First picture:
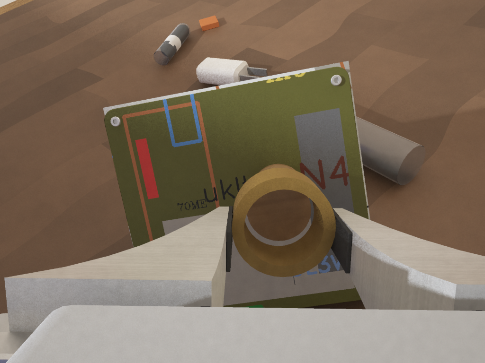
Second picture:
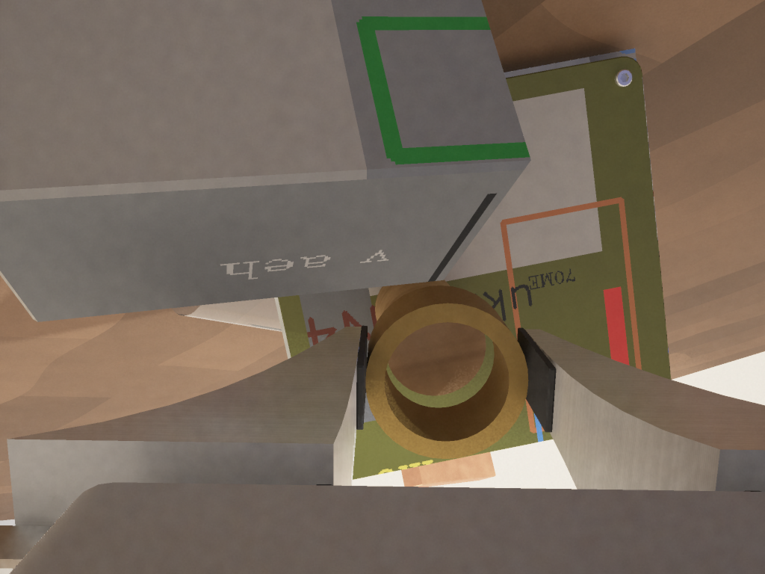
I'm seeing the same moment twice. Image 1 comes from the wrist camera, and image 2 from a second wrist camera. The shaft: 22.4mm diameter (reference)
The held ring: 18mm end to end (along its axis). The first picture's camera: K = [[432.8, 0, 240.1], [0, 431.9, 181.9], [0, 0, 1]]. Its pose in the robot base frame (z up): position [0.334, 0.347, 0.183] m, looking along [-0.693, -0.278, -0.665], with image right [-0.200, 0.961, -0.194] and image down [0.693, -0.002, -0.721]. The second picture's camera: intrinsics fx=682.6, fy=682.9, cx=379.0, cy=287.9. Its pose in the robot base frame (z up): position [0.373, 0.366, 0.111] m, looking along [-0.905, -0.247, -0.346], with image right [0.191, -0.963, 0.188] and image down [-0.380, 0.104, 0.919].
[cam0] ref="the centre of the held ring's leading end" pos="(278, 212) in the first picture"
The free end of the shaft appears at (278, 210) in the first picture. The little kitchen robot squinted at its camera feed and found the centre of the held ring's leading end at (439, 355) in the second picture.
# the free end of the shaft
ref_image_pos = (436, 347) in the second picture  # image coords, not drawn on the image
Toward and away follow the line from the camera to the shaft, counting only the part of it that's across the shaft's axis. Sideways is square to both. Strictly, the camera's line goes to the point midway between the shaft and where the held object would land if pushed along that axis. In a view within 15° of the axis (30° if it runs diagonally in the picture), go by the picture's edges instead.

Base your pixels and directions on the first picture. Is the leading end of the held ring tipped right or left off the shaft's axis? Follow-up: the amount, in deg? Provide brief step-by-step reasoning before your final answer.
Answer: Leading end at (278, 212)
10 mm back along its center line: (281, 220)
If it were straight, that would be at (279, 220)
The difference has a component of 2.4 px right
At about 3.19 px/mm, that's 2.4 / 3.19 = 0.8 mm
Its rear end leans asin(0.8 / 10) = 5° that way, so its leading end points left
Final answer: 5° left
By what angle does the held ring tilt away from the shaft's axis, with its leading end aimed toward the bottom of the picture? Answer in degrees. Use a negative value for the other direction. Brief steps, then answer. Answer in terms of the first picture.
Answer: Leading end at (278, 212)
10 mm back along its center line: (281, 220)
If it were straight, that would be at (279, 220)
The difference has a component of 0.4 px toward the bottom of the picture
At about 3.07 px/mm, that's 0.4 / 3.07 = 0.1 mm
Its rear end leans asin(0.1 / 10) = 1° that way, so its leading end points toward the top of the picture
Final answer: -1
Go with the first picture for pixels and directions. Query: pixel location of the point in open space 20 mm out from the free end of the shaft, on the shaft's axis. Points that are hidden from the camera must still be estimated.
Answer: (279, 226)
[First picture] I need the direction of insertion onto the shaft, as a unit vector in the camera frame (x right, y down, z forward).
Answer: [0.08, -0.18, 0.98]
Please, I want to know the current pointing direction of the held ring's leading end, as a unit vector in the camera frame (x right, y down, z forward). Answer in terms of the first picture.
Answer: [0.01, -0.19, 0.98]
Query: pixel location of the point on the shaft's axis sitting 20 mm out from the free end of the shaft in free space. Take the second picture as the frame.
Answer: (451, 377)
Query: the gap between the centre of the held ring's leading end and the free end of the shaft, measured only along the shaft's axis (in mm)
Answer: 4.8
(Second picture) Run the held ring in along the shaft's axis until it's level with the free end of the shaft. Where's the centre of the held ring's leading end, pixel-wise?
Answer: (435, 349)
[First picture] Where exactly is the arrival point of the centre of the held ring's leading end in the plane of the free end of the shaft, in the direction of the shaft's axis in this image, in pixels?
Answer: (278, 209)
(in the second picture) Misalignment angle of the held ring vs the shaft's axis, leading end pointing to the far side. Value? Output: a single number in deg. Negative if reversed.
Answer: +3
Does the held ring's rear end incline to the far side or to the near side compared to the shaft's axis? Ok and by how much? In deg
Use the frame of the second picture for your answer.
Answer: 3° to the near side
